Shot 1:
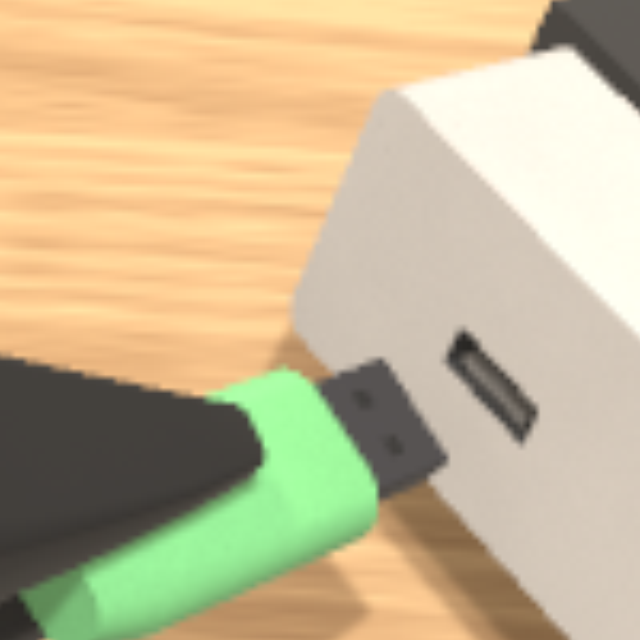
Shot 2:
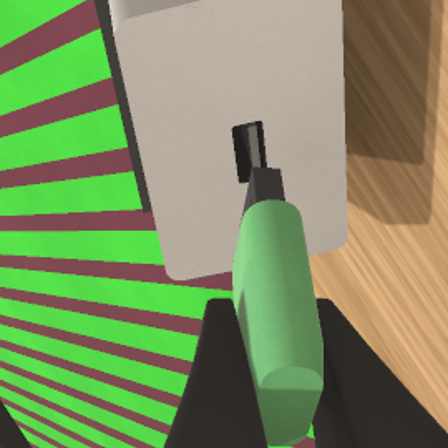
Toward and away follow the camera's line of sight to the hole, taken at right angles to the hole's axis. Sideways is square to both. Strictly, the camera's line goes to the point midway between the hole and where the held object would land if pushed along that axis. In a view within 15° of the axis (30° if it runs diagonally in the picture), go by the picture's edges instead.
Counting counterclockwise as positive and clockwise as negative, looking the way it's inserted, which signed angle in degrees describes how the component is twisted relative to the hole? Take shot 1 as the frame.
-15°

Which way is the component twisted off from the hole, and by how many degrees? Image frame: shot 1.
Clockwise, 15°

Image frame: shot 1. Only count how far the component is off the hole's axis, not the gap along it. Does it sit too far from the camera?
No.

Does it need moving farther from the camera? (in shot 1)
Yes.

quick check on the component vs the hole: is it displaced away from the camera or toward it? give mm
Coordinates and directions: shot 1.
toward the camera, 0.8 mm

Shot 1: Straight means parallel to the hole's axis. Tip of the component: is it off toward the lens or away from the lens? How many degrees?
Away from the lens, 8°

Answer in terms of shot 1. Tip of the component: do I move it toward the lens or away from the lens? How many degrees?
Toward the lens, 8°
